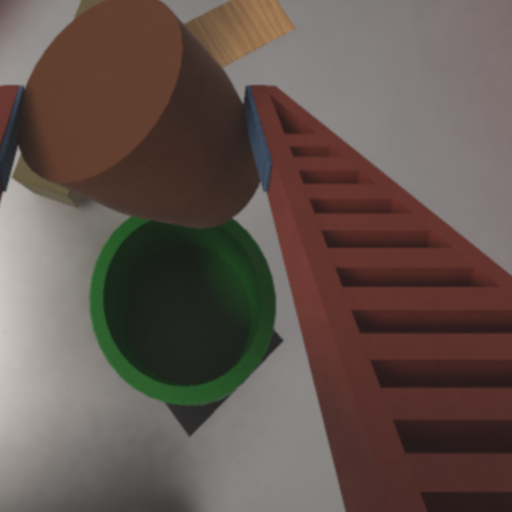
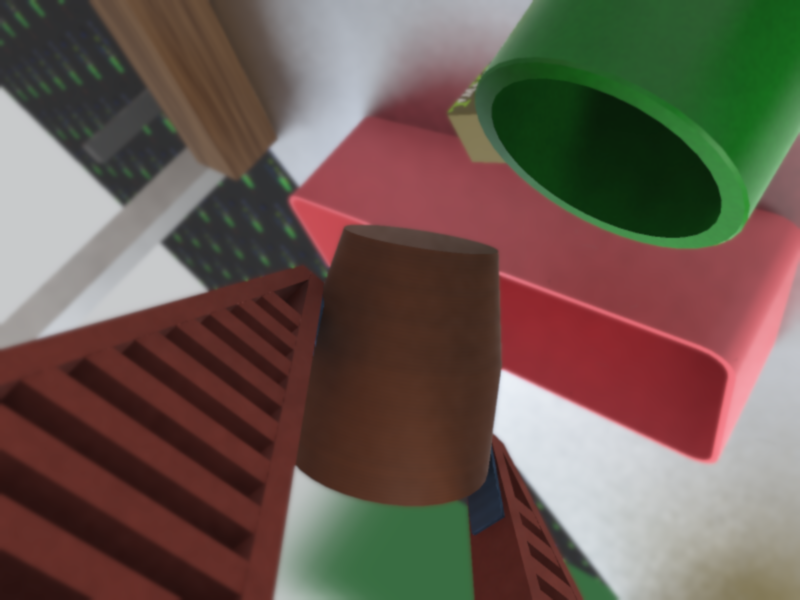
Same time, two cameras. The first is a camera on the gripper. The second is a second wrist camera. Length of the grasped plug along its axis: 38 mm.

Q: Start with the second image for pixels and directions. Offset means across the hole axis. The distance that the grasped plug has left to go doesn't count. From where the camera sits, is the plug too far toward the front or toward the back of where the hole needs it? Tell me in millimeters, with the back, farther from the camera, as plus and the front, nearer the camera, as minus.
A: +17.0 mm
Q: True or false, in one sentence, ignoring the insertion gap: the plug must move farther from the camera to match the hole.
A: False, it must not move farther from the camera.
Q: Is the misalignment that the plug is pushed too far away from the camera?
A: Yes
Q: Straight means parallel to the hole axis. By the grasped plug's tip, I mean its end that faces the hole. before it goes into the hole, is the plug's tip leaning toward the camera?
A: yes
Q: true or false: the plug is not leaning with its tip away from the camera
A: true
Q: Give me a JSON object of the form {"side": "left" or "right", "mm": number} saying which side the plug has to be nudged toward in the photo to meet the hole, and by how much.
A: {"side": "right", "mm": 16.1}
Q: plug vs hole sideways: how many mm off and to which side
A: 16.1 mm, left
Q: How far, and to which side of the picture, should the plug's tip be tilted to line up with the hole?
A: 23° to the right
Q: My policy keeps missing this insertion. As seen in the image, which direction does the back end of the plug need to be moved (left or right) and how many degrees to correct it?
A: Left, 23 degrees
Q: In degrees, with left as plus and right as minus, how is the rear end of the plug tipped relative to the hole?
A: -23°
